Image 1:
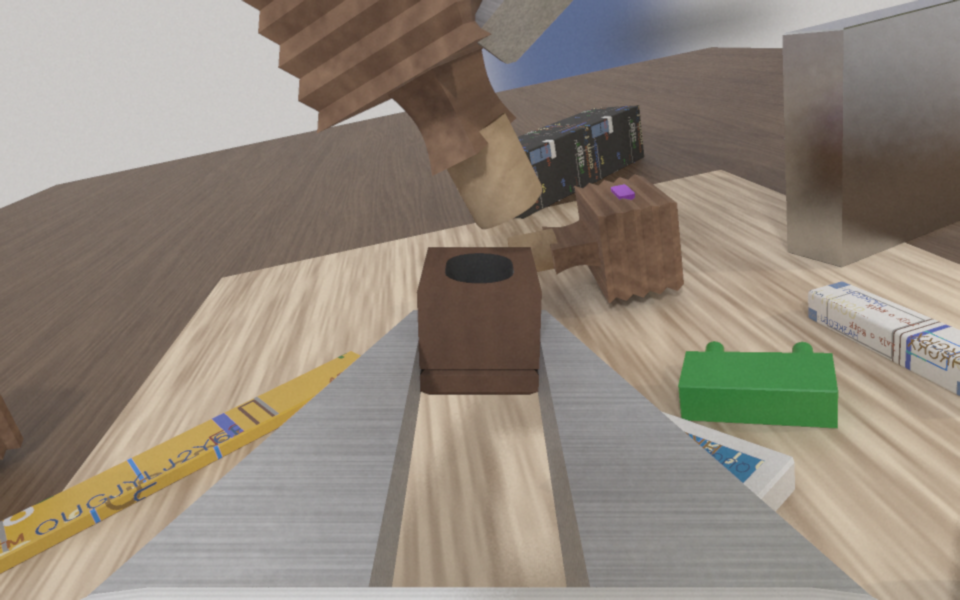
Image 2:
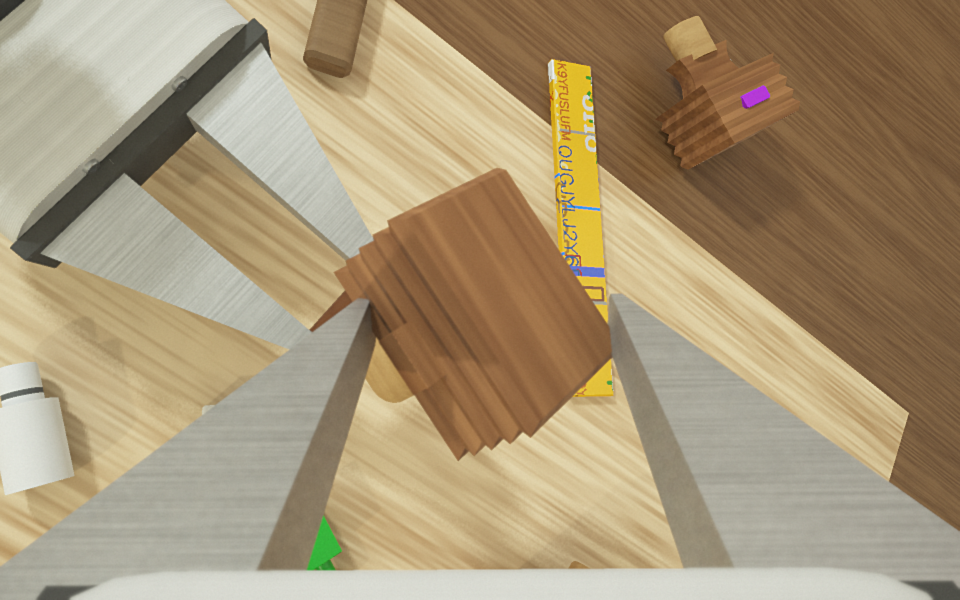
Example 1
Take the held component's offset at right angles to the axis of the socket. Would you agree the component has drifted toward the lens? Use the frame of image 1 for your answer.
No

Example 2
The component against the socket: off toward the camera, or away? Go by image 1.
away

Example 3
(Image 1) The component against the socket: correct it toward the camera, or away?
toward the camera

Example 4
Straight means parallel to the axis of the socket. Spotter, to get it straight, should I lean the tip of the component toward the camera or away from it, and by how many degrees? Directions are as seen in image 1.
Away from the camera, 2°

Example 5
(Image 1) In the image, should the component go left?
Yes

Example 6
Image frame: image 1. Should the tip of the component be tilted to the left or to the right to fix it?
The tip should be tilted to the left.
